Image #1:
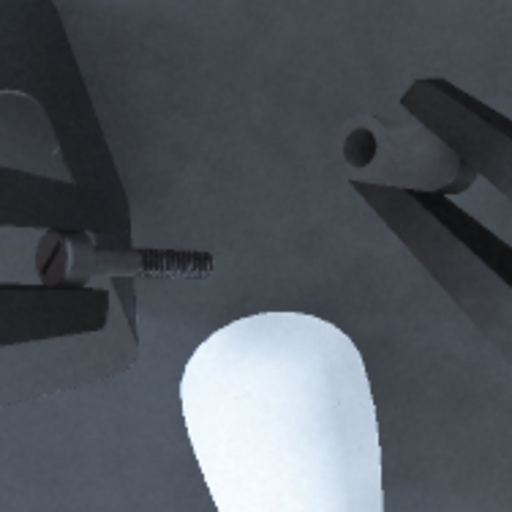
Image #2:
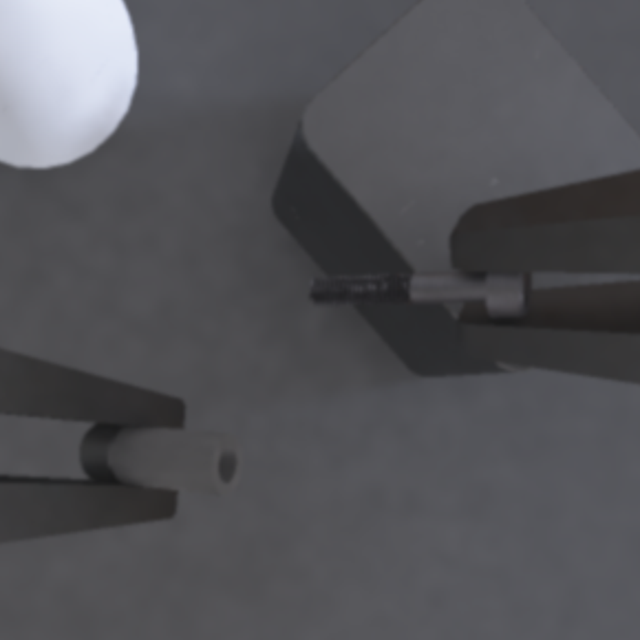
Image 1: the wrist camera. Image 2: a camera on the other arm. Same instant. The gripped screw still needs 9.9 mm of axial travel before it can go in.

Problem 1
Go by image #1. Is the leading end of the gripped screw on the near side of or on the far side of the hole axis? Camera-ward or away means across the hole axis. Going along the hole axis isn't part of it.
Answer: far side
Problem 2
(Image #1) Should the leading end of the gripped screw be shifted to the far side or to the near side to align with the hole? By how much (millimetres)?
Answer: near side, 16.8 mm
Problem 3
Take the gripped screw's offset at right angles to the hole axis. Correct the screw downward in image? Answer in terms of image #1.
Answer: No
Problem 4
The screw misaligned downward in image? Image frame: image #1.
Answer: Yes
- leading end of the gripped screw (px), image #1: (205, 265)
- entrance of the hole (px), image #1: (359, 147)
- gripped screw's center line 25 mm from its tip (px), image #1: (65, 259)
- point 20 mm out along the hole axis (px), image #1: (261, 129)
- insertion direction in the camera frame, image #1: [0.76, 0.06, 0.65]
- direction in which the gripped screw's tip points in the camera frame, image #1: [0.76, 0.06, 0.65]
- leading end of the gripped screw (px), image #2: (314, 291)
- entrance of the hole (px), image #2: (227, 464)
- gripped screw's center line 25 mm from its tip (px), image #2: (506, 285)
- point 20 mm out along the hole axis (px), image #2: (364, 478)
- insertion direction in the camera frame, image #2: [-0.85, -0.07, 0.53]
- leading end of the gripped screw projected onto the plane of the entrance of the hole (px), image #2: (249, 293)
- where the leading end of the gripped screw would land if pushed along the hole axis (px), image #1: (252, 267)
